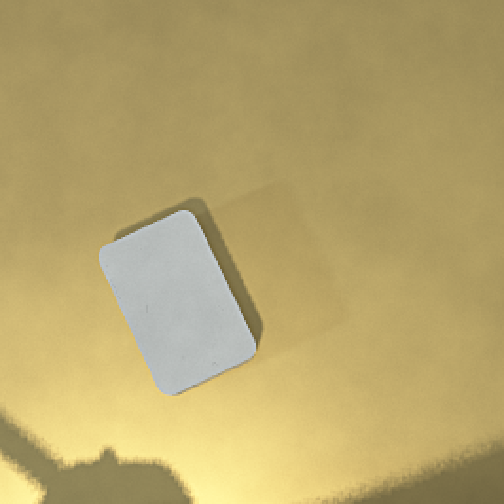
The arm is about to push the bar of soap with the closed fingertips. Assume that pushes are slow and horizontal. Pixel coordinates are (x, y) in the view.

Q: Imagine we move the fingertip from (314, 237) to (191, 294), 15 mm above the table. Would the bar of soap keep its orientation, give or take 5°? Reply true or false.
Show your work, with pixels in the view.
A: In the view, it goes mostly left.
The center of mass is at (178, 304).
The push's line passes through the center of mass.
Pushing left, through the center of mass, slides it with almost no turn.
Answer: true
